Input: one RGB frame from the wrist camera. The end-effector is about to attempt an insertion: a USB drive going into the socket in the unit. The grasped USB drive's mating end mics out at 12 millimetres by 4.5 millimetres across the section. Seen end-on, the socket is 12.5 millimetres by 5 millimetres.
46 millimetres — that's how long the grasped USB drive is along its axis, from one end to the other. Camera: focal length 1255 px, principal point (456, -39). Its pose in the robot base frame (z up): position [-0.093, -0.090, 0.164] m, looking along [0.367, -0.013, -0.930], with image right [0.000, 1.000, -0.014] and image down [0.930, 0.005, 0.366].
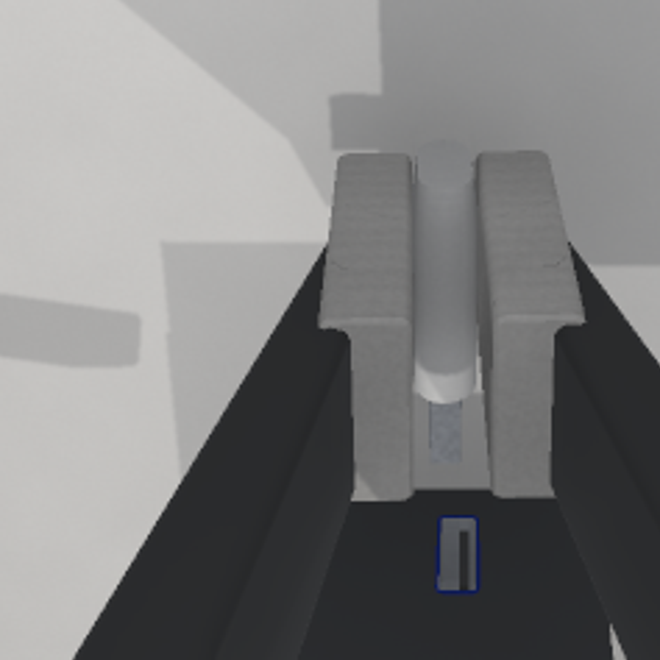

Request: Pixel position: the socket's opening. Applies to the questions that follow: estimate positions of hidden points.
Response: (458, 553)
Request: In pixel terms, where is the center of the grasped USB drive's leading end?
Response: (444, 434)
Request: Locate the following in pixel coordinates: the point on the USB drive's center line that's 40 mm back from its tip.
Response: (444, 201)
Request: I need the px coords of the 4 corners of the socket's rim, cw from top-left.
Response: (441, 518), (475, 518), (475, 591), (438, 590)
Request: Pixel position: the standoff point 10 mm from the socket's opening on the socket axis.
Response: (458, 497)
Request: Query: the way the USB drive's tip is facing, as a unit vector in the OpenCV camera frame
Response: [0.00, 0.93, 0.37]
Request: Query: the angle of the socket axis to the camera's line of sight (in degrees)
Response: 43°
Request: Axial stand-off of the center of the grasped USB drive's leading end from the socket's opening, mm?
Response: 7.3 mm
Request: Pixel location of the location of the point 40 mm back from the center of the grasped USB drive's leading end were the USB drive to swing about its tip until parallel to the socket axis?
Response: (443, 201)
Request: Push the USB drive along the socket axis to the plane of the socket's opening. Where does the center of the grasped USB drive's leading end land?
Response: (444, 473)
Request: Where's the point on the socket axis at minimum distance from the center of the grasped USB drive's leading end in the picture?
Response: (458, 512)
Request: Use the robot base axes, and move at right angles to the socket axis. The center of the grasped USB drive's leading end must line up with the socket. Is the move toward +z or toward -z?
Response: +z
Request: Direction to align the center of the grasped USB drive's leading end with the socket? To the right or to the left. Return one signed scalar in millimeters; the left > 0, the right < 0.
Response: -1.9
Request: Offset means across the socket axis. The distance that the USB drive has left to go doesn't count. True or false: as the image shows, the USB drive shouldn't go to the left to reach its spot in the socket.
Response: True
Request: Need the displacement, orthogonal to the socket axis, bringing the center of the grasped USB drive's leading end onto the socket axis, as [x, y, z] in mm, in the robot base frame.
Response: [0.0, 2.2, 14.8]
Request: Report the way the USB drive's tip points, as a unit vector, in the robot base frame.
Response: [1.00, 0.00, 0.00]
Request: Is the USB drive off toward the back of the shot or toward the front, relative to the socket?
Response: Toward the back
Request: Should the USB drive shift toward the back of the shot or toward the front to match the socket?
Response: Toward the front
